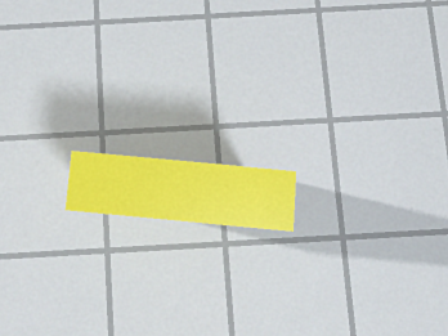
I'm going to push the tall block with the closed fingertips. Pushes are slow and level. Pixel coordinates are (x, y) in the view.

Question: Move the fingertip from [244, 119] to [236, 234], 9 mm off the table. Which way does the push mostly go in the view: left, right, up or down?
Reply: down

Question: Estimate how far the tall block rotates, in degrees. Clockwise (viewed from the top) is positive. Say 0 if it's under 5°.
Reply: 42
